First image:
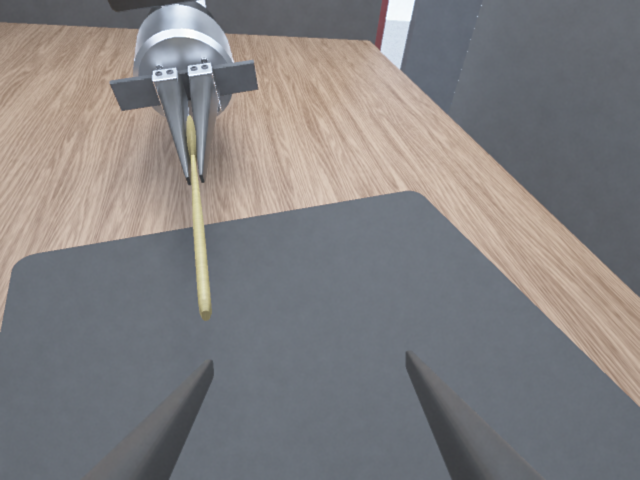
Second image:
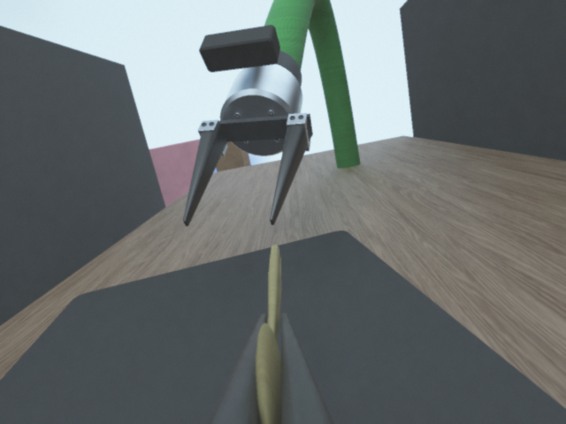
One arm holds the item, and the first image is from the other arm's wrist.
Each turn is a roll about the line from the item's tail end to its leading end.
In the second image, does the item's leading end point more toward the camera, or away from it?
Away

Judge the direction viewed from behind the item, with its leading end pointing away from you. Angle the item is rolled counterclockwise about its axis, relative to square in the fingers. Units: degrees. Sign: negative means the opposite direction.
9

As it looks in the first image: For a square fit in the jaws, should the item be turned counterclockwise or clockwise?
Counterclockwise
